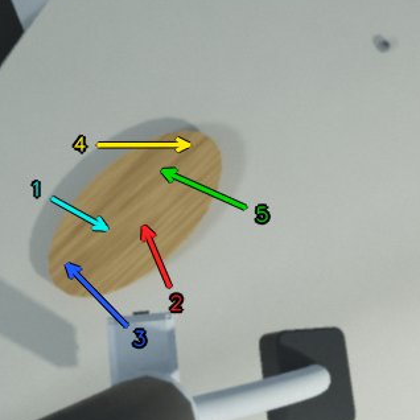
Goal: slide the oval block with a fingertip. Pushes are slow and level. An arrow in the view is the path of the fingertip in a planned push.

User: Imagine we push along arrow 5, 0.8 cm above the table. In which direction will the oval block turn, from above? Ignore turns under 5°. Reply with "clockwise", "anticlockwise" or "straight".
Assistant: anticlockwise
